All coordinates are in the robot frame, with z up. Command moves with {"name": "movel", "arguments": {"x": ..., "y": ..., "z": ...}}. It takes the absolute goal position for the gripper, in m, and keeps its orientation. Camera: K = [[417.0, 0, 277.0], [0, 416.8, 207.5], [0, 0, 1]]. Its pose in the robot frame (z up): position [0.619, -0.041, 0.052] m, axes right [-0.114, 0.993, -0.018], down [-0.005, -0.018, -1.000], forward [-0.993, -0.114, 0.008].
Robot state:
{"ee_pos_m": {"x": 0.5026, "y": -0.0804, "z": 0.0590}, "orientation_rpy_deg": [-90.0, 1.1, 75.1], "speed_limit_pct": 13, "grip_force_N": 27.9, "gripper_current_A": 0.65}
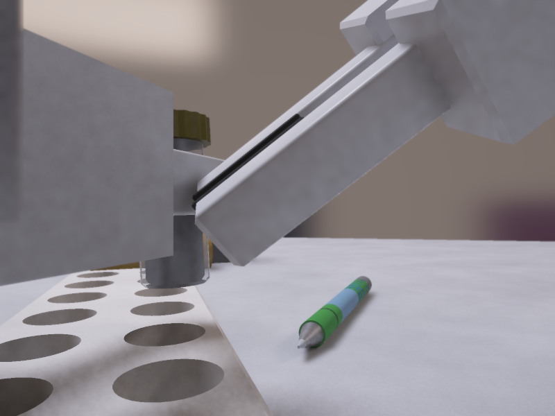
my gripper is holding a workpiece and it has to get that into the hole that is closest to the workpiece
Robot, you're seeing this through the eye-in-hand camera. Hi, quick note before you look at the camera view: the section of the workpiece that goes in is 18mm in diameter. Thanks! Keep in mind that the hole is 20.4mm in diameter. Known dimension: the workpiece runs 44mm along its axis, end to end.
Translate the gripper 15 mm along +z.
{"name": "movel", "arguments": {"x": 0.5026, "y": -0.0804, "z": 0.0740}}
